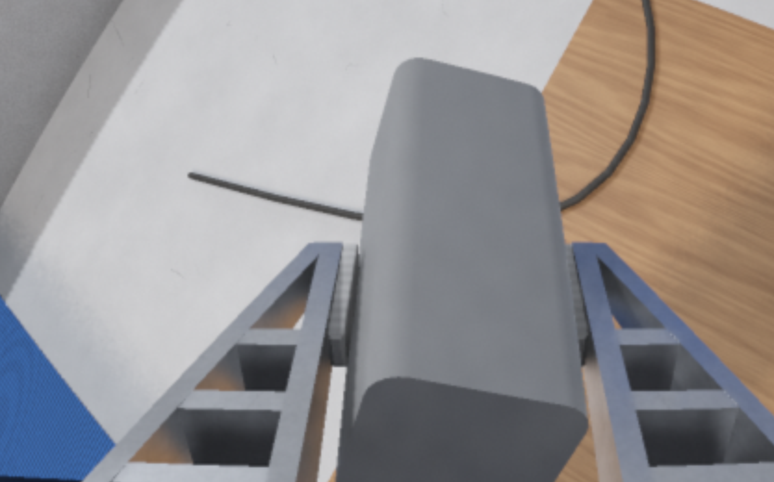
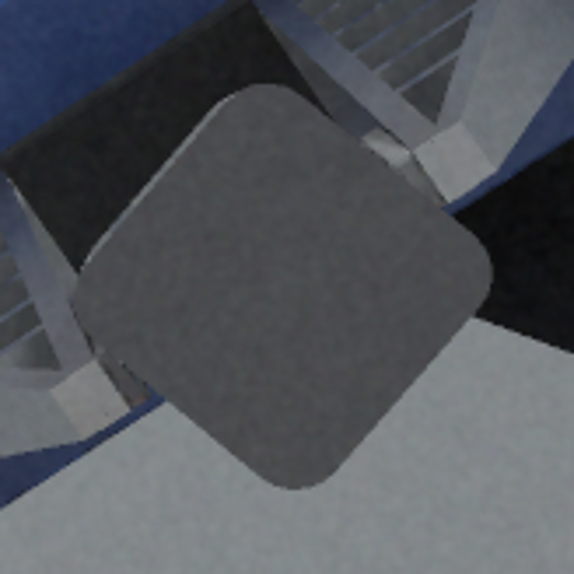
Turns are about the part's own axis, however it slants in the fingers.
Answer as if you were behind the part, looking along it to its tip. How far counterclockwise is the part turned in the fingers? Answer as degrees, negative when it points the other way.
-16

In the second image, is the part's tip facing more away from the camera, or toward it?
toward

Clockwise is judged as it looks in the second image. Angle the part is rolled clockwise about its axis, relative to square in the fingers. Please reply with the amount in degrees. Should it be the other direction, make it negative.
-16

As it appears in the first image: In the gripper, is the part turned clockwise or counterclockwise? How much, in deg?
clockwise, 16°
